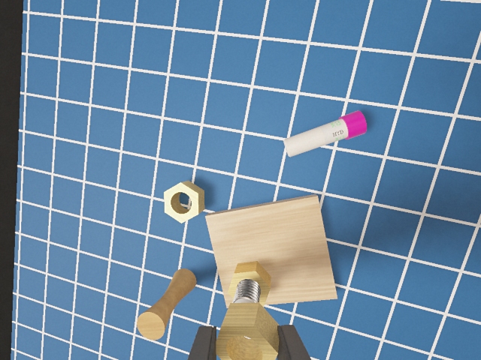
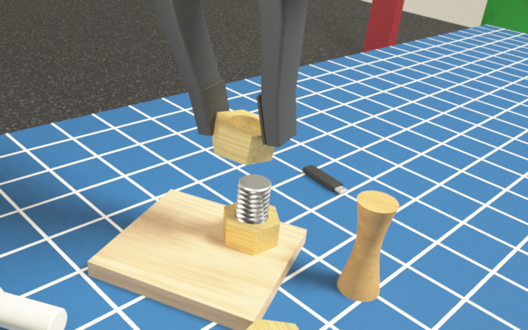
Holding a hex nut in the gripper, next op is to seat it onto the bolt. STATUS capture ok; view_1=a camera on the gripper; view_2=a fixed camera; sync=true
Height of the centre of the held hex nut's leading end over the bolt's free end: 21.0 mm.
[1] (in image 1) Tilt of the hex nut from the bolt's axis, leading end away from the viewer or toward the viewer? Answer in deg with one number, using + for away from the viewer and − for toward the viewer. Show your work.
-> Leading end at [250, 325]
10 mm back along its center line: [246, 340]
If it were straight, that would be at [248, 339]
The difference has a component of 1.4 px away from the viewer
At about 1.55 px/mm, that's 1.4 / 1.55 = 0.9 mm
Its rear end leans asin(0.9 / 10) = 5° that way, so its leading end points toward the viewer
=> -5

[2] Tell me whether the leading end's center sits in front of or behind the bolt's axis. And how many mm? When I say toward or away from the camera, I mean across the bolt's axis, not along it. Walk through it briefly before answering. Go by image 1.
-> Image 1: leading end at [250, 325], bolt at [244, 310]
Image 2: leading end at [241, 150], bolt at [255, 181]
Let g be the gap along the axis, d the offset away from image 1's camera, and s the offset to the right in image 1
s ≈ 5.6 mm
In image 1 it looks 6.9 mm out along the axis: 0.63 g + 0.78 d - 0.02 s = 6.9
In image 2 it looks 17.0 mm out along the axis: 0.87 g + 0.37 d + 0.32 s = 17.0
Solving: g = 20.8 mm, d = -7.8 mm
=> 7.8 mm in front

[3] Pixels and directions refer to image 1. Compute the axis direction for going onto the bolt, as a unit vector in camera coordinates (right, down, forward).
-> [0.17, -0.11, 0.98]

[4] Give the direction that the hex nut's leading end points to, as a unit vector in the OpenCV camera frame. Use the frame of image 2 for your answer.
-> [-0.20, 0.88, 0.43]

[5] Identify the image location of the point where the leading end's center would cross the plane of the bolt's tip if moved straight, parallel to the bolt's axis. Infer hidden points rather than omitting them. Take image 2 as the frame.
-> [238, 182]

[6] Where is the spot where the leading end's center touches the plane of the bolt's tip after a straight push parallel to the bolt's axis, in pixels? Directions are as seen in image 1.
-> [253, 302]

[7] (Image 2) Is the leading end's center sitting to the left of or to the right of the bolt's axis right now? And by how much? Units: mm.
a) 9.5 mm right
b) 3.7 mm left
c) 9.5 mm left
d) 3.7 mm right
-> c

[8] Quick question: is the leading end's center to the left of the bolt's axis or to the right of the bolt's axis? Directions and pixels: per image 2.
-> left

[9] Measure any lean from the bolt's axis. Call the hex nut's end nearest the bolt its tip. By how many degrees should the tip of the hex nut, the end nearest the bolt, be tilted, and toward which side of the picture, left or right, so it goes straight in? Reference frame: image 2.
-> 6° to the right
